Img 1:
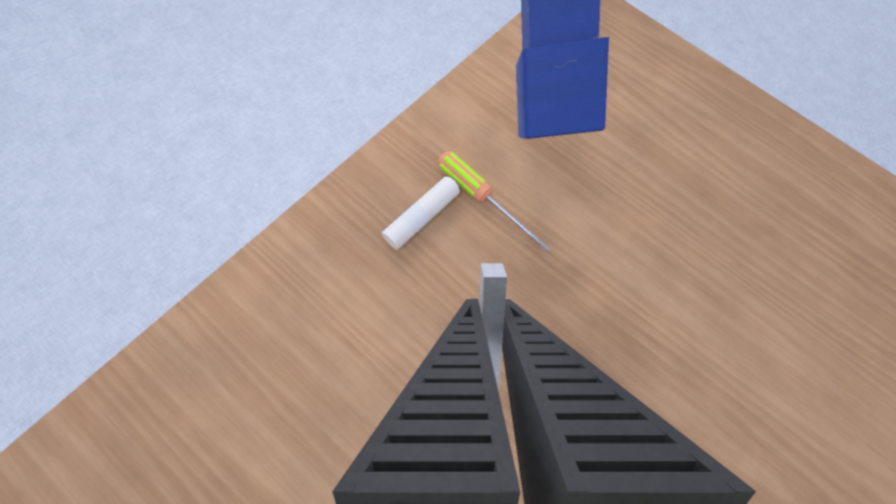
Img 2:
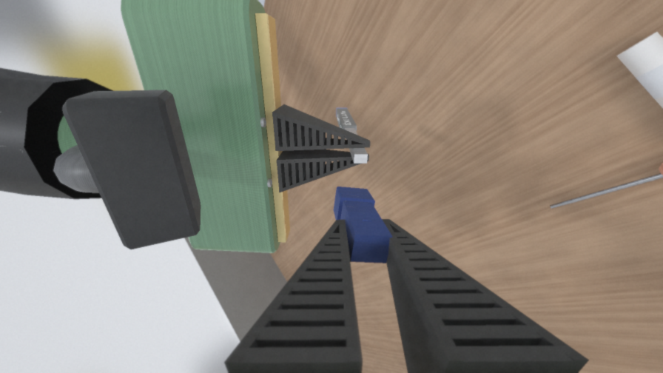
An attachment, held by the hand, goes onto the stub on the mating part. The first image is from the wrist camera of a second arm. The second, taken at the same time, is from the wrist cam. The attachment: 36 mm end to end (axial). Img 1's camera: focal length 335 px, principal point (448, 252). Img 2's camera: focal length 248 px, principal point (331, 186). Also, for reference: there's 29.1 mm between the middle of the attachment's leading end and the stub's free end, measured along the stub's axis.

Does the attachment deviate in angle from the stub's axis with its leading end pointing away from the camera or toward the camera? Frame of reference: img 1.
Toward
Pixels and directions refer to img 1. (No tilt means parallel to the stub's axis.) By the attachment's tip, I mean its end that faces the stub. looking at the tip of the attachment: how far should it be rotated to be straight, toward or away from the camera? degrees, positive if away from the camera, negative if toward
+2°
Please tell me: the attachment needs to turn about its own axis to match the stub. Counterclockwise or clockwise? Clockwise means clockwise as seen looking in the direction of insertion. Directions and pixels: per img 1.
Counterclockwise
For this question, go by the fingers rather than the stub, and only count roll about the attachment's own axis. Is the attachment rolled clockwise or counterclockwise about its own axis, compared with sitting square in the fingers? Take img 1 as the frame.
Clockwise
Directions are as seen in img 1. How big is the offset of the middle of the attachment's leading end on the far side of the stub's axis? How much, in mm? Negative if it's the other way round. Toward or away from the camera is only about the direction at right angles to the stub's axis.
-6.2
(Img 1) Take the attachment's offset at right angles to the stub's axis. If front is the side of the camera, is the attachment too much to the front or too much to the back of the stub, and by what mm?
Too much to the front, 6.2 mm.
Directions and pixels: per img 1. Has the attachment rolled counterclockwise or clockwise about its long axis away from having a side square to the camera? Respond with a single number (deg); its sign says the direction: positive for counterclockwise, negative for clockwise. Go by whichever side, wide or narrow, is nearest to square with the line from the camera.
10
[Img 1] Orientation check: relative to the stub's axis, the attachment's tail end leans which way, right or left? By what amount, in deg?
7 deg left
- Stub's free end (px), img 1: (493, 270)
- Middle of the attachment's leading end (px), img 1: (556, 134)
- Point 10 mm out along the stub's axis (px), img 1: (495, 227)
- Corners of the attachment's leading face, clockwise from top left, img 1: (517, 137), (582, 130), (607, 130), (525, 139)
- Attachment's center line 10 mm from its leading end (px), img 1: (556, 68)
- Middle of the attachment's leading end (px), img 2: (350, 200)
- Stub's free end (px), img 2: (360, 158)
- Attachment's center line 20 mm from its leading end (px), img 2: (359, 222)
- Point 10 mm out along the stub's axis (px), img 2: (363, 165)
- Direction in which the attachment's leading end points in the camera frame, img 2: [-0.10, -0.35, 0.93]
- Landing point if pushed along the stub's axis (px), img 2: (344, 173)
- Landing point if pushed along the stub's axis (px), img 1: (538, 287)
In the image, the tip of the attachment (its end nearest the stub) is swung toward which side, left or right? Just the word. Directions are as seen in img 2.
left
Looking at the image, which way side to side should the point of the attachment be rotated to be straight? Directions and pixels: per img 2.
Right
